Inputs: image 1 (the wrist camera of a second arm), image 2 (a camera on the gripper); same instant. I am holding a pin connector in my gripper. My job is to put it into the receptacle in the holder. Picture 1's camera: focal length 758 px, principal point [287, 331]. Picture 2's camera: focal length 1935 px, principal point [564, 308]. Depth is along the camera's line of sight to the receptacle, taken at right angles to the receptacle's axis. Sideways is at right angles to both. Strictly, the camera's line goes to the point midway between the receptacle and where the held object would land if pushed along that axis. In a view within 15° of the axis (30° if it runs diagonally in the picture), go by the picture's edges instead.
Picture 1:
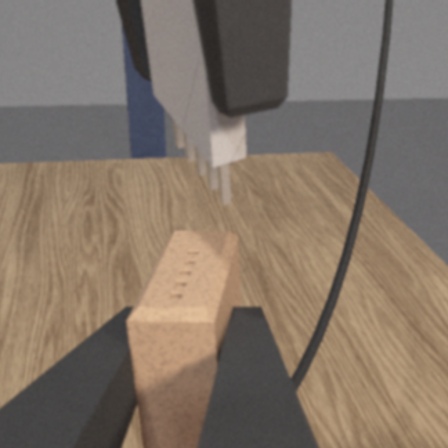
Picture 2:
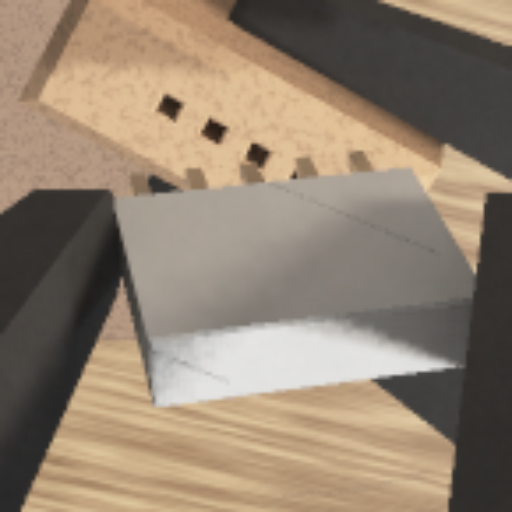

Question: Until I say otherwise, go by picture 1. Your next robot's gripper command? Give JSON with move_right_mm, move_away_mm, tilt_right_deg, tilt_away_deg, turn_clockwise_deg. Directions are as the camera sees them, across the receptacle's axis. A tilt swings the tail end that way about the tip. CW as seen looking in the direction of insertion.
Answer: {"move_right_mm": -4.7, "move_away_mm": 0.4, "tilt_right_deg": 2, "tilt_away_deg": 18, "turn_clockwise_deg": 31}
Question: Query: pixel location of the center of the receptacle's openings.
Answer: [185, 272]
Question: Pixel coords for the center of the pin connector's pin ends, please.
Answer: [202, 172]
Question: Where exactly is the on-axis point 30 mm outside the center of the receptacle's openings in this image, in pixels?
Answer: [172, 119]
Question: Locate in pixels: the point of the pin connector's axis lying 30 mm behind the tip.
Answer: [187, 12]
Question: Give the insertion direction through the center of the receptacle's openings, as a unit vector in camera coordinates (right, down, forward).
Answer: [0.01, 0.87, 0.48]
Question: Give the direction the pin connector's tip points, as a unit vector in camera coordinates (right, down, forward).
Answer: [0.00, 0.69, 0.73]
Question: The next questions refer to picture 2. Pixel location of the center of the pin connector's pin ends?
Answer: [248, 169]
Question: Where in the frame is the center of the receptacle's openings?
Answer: [256, 155]
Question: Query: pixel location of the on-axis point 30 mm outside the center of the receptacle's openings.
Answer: [214, 246]
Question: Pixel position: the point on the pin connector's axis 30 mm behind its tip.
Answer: [308, 314]
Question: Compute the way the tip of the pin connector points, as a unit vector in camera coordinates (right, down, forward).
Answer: [-0.30, -0.45, 0.84]
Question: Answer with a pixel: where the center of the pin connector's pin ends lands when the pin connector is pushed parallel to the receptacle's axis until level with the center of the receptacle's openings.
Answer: [273, 116]
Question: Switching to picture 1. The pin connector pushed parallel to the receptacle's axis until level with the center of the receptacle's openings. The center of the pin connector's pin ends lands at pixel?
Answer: [208, 271]
